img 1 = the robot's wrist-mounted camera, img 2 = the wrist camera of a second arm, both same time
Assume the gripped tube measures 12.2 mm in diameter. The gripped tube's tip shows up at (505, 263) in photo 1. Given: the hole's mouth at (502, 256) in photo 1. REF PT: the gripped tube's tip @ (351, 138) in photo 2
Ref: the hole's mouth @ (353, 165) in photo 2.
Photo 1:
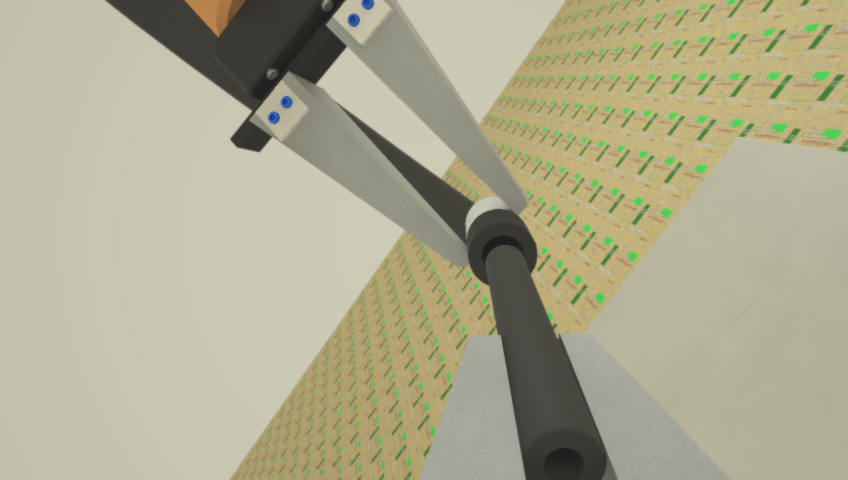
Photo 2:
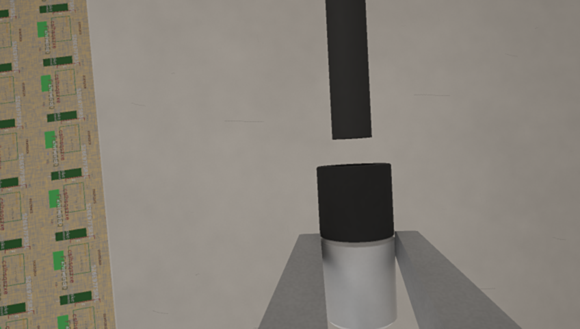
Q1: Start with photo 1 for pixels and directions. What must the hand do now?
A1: It's lined up and straight, so guide it straight in.
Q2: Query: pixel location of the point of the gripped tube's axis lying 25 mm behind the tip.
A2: (513, 291)
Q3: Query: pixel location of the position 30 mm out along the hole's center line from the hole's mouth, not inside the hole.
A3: (511, 287)
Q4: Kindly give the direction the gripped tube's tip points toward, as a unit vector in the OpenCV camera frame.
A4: [0.04, -0.26, 0.97]
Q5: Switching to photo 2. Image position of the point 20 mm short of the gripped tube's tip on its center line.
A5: (348, 73)
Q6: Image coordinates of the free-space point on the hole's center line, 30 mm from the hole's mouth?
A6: (348, 67)
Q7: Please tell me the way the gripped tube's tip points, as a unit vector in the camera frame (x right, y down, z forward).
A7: [0.05, 1.00, 0.03]
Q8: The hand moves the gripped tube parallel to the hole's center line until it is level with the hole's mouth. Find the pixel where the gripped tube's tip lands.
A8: (353, 165)
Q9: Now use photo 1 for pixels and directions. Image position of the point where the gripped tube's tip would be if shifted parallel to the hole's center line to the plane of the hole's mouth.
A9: (502, 256)
